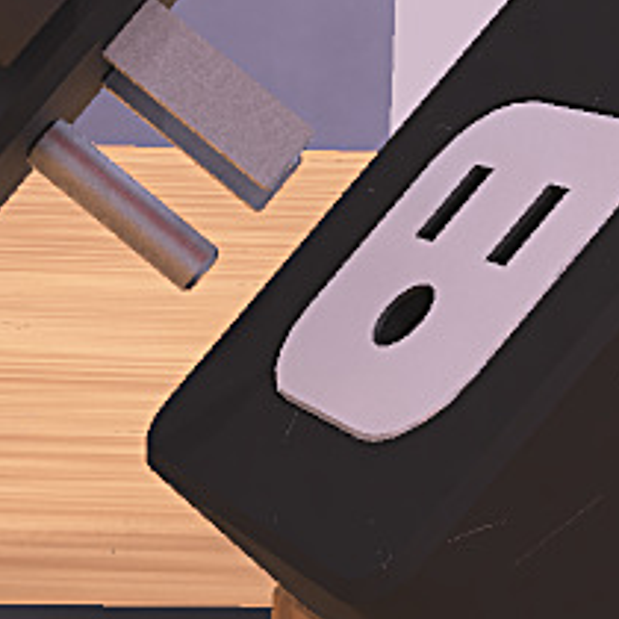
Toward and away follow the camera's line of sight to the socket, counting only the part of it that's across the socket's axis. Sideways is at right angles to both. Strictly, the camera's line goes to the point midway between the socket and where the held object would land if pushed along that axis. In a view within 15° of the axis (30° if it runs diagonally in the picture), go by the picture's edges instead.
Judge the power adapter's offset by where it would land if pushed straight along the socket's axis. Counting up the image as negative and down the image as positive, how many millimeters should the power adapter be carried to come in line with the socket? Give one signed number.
-9 mm
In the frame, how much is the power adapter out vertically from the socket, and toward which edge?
9 mm, toward the bottom edge
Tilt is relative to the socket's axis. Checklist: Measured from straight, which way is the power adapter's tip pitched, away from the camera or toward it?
The tip is pitched 25° toward the camera.
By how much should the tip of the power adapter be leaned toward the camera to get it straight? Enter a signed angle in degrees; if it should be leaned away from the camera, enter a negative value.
-25°
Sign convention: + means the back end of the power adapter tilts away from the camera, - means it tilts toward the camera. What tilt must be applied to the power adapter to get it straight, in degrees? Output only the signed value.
-25
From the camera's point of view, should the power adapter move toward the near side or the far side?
Toward the near side.
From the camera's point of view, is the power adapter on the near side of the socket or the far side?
The far side.
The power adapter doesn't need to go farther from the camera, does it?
No, it doesn't.
